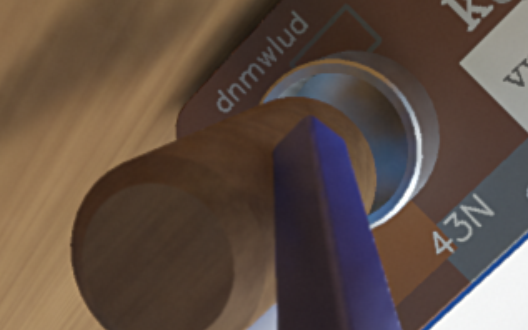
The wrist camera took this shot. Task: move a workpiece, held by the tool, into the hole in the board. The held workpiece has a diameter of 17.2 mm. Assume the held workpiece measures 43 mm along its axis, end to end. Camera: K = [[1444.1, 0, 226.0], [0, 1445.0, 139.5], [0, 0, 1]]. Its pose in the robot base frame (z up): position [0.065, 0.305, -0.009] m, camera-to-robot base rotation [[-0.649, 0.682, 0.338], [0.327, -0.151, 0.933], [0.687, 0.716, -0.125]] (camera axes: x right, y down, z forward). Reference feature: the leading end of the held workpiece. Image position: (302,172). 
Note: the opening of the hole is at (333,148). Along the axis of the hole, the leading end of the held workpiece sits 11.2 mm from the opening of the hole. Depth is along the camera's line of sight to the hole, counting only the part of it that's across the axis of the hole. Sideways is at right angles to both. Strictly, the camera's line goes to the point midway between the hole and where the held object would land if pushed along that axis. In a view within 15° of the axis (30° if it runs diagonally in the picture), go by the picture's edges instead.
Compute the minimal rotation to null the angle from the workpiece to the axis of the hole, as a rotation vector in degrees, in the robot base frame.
[0, 0, 0]
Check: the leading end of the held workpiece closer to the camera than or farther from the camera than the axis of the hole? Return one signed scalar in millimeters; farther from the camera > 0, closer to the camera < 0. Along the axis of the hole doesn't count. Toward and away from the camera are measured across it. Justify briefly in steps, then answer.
Tip at (302,172), hole at (333,148)
Gap along the axis ≈ 11.2 mm
Pushed straight in, it lands at (329,156)
Its miss has a component of 7.3 px farther from the camera
Scale that way ≈ 8.29 px/mm
Offset = 7.3 / 8.29 = 0.9 mm
Final answer: 0.9
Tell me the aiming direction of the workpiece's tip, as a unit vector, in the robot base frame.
[0.00, 1.00, 0.00]
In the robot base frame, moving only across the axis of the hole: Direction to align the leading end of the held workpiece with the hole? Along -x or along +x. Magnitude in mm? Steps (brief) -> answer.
Move down in the image ≈ -0.5 mm, along [0.23, 0.00, 0.97]
Move farther from the camera ≈ -0.9 mm, along [0.97, 0.00, -0.23]
x: -0.5 × 0.23 + -0.9 × 0.97 = -1.0 mm
Final answer: -x, 1.0 mm
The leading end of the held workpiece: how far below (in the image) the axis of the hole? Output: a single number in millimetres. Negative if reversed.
0.5
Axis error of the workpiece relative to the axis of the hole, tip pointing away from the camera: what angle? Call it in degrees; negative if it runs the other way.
0
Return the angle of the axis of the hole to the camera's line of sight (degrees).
18 degrees
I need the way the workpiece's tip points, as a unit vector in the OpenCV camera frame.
[0.32, -0.15, 0.93]
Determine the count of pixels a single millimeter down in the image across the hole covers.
8.7
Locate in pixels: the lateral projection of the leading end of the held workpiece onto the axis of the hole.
(306,164)
